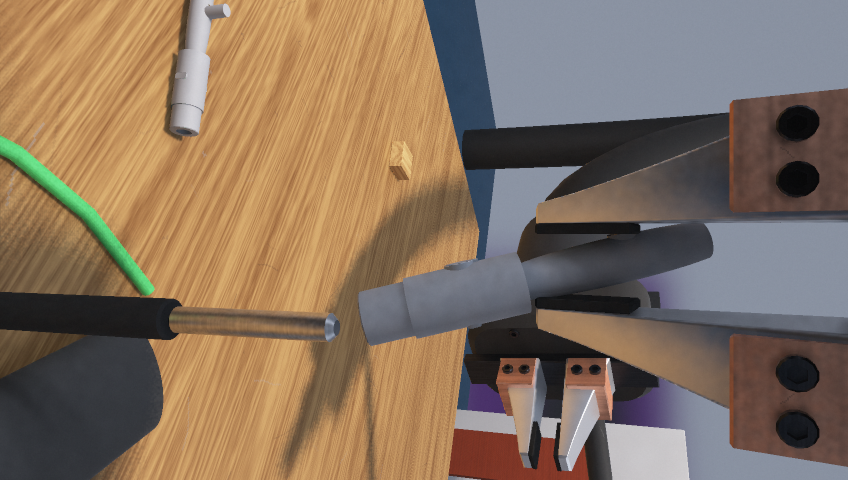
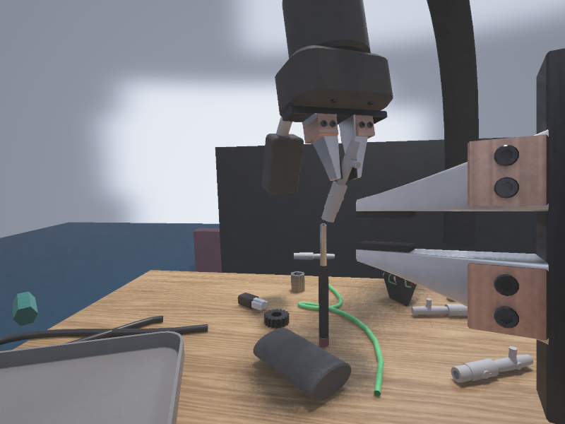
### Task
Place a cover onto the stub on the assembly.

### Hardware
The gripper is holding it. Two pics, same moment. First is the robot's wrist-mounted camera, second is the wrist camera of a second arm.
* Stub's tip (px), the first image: [336, 327]
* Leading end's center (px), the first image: [364, 319]
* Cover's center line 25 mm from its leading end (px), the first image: [487, 290]
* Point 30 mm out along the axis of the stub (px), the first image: [492, 335]
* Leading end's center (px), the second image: [327, 220]
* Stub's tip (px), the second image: [323, 223]
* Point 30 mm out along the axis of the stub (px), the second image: [323, 188]
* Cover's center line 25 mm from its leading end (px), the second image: [337, 191]
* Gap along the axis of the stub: 3.8 mm
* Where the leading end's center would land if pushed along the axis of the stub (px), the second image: [327, 224]
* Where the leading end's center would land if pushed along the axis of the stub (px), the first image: [346, 318]
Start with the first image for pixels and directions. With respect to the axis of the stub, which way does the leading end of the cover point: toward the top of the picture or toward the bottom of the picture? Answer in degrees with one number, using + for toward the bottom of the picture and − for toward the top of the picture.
+16
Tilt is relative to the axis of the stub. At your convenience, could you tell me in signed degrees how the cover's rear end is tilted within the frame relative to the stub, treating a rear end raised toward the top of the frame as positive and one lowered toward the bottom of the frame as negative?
+16°
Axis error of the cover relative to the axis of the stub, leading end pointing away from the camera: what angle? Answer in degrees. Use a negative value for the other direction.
-12
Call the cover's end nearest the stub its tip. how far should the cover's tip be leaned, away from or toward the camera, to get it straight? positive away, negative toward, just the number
+12°
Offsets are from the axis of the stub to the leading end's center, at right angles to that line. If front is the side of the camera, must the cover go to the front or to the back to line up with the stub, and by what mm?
To the front, 4.5 mm.
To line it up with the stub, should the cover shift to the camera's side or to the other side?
the camera's side
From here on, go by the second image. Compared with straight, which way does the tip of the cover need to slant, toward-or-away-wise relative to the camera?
Toward the camera
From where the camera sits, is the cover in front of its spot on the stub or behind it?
in front
